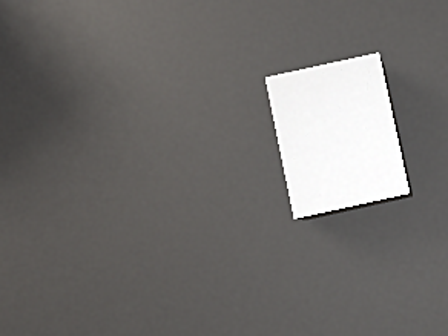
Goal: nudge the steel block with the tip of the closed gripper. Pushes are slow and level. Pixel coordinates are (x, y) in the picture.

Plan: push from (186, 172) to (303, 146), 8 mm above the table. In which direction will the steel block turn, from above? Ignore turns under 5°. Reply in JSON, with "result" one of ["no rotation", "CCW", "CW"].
{"result": "no rotation"}
